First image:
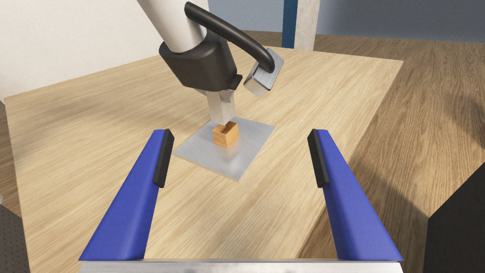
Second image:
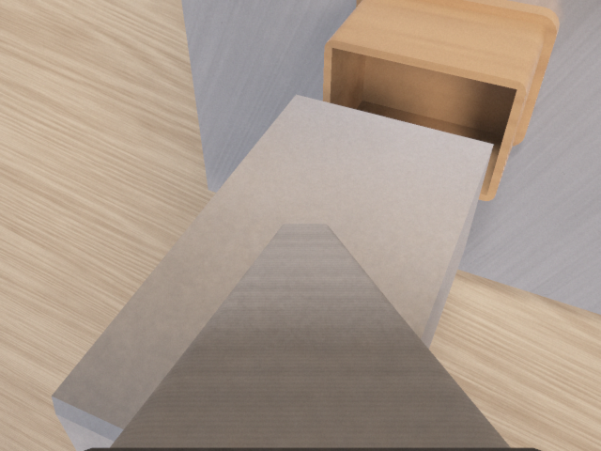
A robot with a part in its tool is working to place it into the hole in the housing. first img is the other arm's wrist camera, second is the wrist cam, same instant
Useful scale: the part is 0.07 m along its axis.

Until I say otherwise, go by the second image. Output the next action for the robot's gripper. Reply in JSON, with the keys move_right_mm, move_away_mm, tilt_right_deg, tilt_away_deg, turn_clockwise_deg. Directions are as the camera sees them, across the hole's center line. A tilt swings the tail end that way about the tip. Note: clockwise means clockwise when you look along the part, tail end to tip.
{"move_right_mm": 0.1, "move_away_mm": -0.1, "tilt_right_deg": 0, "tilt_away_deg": 0, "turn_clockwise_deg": 0}
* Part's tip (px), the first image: [224, 118]
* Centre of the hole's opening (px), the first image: [225, 126]
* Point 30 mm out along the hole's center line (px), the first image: [223, 112]
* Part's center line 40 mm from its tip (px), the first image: [220, 98]
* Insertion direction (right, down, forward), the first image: [0.07, 0.80, 0.59]
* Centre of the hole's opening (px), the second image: [411, 123]
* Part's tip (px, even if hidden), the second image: [385, 170]
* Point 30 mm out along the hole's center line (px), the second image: [361, 214]
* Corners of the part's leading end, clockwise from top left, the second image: [304, 98], [486, 144], [461, 239], [304, 191]
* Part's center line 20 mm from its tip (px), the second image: [347, 239]
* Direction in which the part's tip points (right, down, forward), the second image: [0.41, -0.65, 0.64]
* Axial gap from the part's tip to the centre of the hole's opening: 16.6 mm
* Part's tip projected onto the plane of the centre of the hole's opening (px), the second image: [410, 123]
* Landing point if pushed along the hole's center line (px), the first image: [225, 126]

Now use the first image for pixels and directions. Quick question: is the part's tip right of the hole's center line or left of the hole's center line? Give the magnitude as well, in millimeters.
0.0 mm
